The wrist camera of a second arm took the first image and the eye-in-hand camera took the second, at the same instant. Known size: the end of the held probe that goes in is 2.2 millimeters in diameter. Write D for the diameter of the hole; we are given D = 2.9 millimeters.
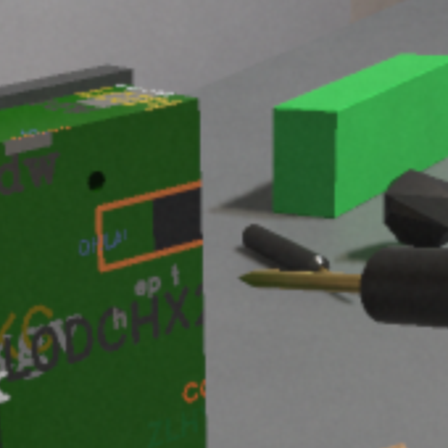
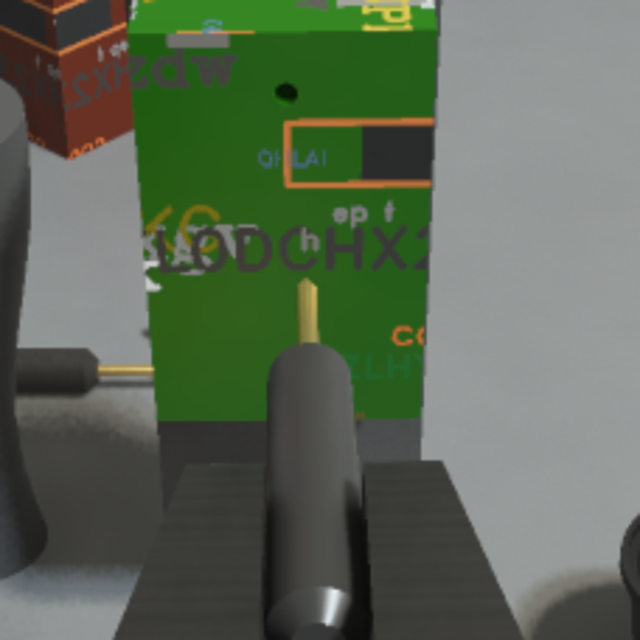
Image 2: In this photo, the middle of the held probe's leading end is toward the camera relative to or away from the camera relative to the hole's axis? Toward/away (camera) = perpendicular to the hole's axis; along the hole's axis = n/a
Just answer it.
away

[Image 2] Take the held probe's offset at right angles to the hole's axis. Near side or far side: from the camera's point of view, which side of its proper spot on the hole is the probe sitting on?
Far side

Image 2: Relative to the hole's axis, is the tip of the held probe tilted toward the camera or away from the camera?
away

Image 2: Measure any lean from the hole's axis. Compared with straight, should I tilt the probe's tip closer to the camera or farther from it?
Closer to the camera.

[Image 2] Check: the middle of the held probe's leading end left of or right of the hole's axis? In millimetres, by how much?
right, 2.2 mm

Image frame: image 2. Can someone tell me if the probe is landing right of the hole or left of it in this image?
It's landing right of it.
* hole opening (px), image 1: [96, 181]
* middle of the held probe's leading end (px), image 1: [239, 278]
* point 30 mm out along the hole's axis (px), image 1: [230, 219]
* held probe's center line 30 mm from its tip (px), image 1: [410, 286]
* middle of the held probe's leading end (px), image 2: [305, 279]
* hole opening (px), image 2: [286, 94]
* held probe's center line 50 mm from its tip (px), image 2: [313, 494]
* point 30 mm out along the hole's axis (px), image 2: [285, 222]
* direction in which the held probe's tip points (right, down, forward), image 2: [0.01, -0.51, 0.86]
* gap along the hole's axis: 28.9 mm
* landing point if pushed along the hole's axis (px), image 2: [304, 153]
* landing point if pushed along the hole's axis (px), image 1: [112, 235]

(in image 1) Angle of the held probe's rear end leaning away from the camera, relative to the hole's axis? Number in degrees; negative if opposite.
-4
